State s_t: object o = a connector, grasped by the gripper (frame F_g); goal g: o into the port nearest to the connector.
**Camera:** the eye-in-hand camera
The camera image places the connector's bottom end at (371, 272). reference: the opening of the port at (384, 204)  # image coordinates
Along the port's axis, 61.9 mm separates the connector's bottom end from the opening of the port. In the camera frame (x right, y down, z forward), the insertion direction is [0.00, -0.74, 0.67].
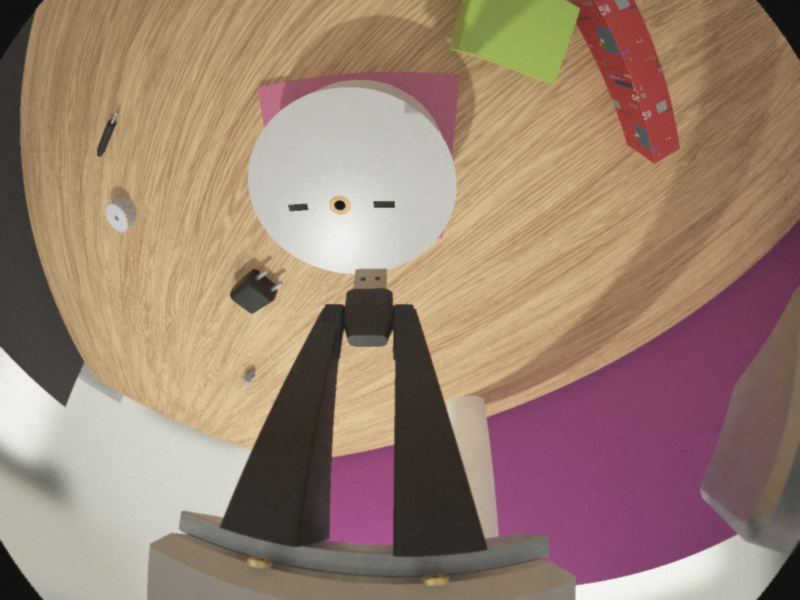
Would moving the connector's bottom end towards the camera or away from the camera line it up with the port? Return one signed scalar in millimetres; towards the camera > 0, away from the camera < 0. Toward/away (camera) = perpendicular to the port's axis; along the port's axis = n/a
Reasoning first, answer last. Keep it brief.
Tip at (371, 272), port at (384, 204)
Gap along the axis ≈ 61.9 mm
Pushed straight in, it lands at (380, 197)
Its miss has a component of 7.1 px towards the camera
Scale that way ≈ 1.56 px/mm
Offset = 7.1 / 1.56 = 4.6 mm
Answer: -4.6

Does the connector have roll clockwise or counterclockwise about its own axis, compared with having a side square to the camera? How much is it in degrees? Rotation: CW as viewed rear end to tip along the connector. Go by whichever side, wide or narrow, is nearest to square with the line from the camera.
6° counterclockwise

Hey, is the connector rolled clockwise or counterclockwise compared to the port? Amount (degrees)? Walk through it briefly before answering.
Across its tip, its midline runs from (355, 272) to (387, 272)
Matched to the port, that would run from (355, 272) to (387, 272)
So it's rolled about 0°
Answer: 0°

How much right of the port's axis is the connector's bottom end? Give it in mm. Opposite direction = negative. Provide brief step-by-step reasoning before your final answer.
Tip at (371, 272), port at (384, 204)
Gap along the axis ≈ 61.9 mm
Pushed straight in, it lands at (380, 197)
Its miss has a component of 4.7 px left
Scale that way ≈ 1.81 px/mm
Offset = 4.7 / 1.81 = 2.6 mm
Answer: -2.6

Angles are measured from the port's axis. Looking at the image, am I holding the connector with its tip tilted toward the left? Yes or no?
Yes

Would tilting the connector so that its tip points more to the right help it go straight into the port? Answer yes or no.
yes

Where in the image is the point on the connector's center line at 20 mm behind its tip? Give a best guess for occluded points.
(368, 314)

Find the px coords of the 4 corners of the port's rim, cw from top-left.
(373, 200), (395, 200), (395, 208), (373, 208)

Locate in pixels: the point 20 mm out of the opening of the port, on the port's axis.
(382, 223)

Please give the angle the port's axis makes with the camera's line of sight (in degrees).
29

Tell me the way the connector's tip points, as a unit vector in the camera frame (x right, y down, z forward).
[-0.02, -0.77, 0.64]

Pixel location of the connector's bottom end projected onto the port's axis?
(377, 281)
